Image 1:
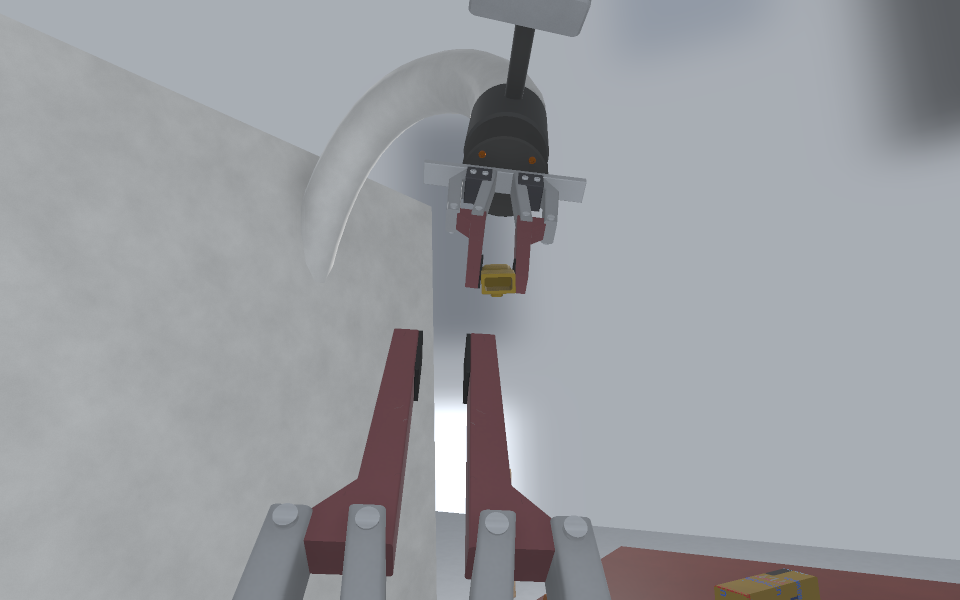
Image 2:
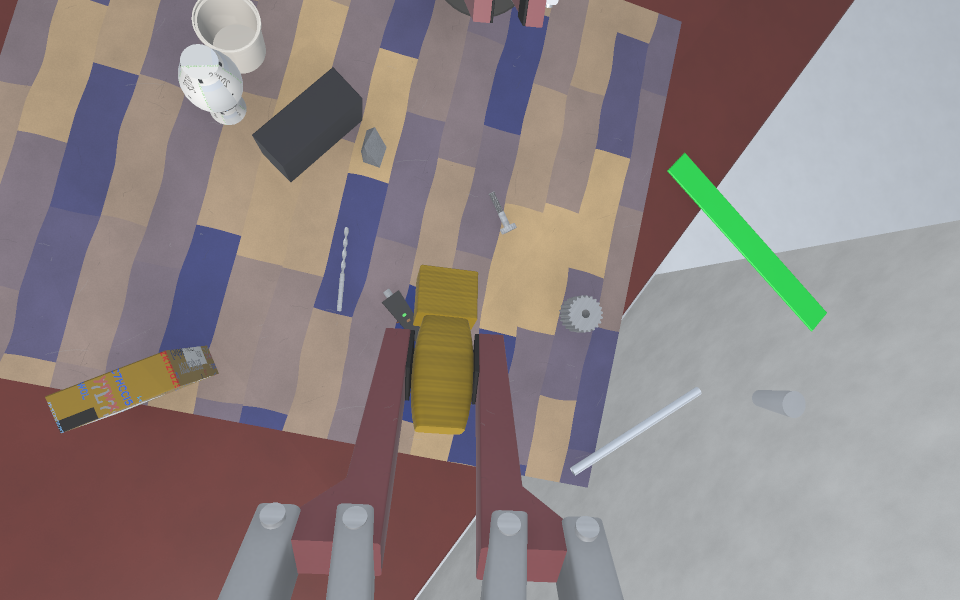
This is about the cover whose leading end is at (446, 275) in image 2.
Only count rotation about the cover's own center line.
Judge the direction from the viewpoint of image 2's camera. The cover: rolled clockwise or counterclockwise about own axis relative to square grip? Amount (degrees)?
8° clockwise
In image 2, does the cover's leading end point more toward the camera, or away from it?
Away
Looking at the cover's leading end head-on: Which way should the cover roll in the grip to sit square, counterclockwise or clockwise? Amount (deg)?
8° clockwise
